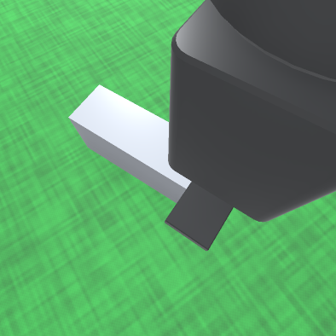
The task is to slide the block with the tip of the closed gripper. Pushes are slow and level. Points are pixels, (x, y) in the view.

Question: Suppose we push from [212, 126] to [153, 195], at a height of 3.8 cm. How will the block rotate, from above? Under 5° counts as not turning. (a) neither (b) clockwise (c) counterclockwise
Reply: b
